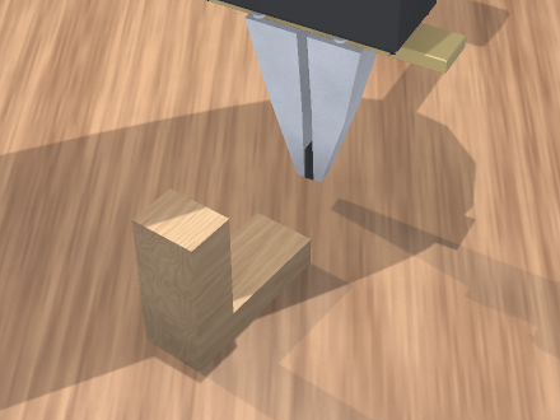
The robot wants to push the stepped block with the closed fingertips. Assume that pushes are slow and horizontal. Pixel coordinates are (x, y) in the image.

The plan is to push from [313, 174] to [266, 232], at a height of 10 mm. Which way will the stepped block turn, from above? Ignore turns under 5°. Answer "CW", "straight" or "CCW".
straight
